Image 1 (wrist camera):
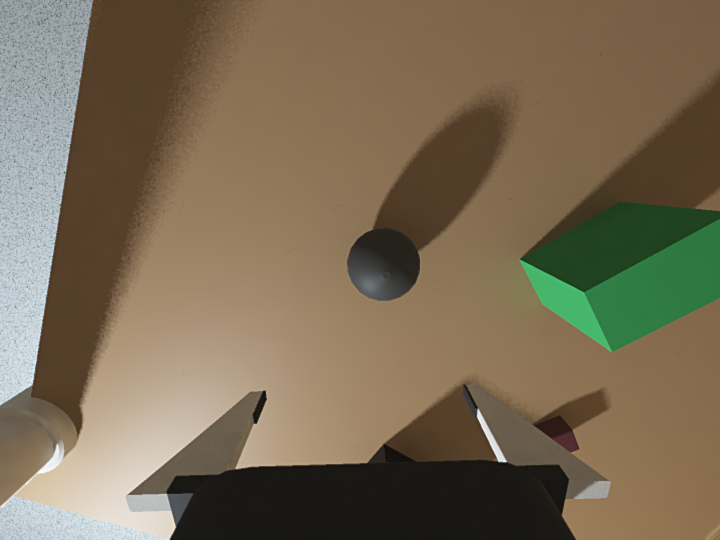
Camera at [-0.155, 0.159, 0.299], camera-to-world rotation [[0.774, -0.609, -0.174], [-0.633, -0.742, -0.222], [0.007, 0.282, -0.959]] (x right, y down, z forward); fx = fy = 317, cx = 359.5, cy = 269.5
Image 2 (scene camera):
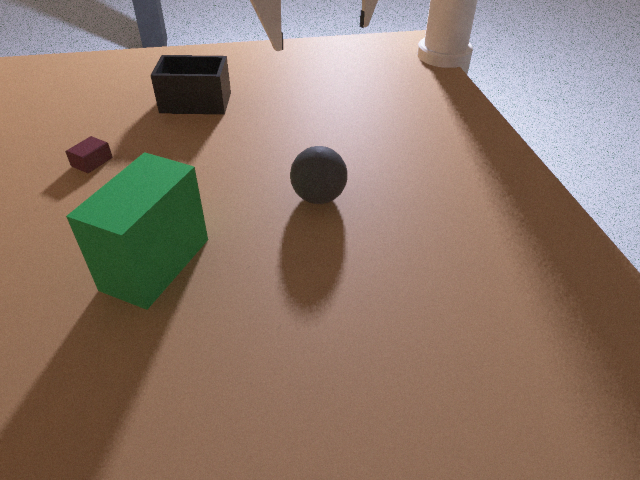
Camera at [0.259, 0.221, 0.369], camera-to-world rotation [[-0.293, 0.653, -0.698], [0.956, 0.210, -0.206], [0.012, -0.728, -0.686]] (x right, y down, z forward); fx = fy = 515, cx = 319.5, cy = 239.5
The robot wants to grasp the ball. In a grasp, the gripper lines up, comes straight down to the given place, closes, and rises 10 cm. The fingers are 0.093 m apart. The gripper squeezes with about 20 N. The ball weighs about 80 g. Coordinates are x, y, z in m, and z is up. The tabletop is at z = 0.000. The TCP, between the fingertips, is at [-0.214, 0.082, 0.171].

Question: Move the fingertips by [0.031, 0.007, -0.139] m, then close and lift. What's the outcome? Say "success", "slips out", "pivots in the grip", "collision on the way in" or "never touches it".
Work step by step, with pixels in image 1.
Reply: Open fingertips: [331, 265] and [437, 262]
Their height above the table: 0.032 m
Way in: clear.
The fingers overlap it by 0.031 m from their tips.
Width at the pads: 0.062 m
Once gripped, the pads press on it head-on.
Weight: about 80 g
Center of mass: [383, 264], 0.001 m horizontally from the middle of where it's gripped
The pads can hold that.
Answer: success
